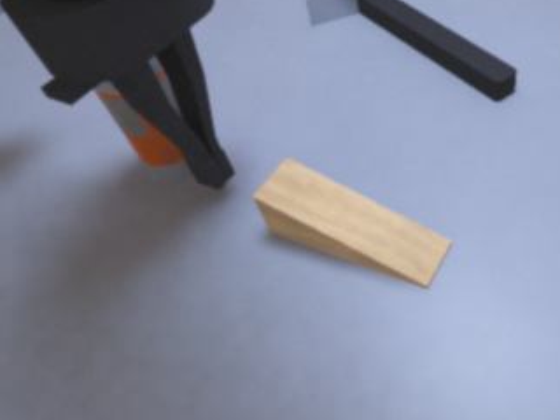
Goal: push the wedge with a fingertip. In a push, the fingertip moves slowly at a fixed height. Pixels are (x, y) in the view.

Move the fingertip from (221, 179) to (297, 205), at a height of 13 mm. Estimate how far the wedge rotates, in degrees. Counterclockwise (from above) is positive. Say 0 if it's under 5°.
0
